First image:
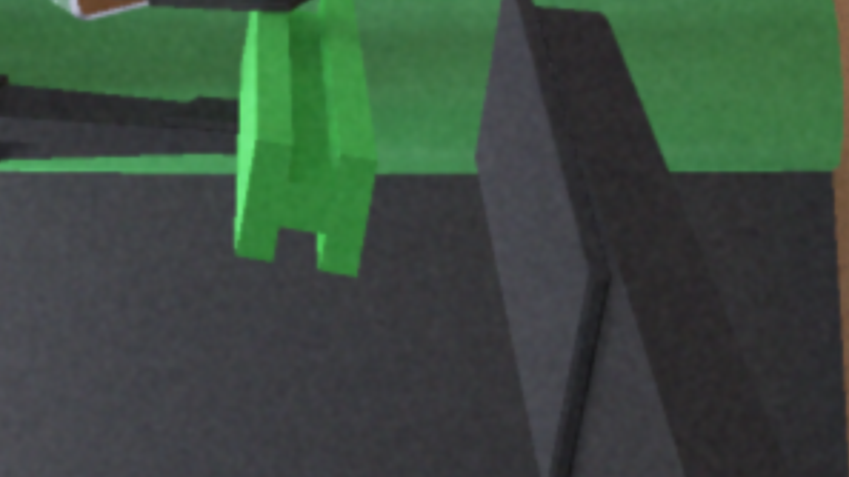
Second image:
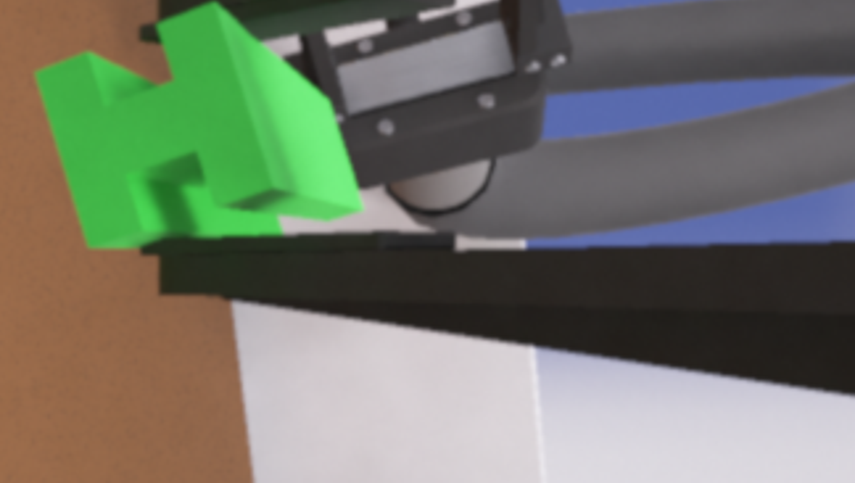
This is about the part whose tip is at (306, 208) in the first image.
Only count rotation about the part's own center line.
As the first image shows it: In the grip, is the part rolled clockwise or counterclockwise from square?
clockwise
